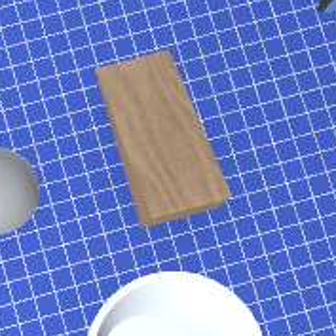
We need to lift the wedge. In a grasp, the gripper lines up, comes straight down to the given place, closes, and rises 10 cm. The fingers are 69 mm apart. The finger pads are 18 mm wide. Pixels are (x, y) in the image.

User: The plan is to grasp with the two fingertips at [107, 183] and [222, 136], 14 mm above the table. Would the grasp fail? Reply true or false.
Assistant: false
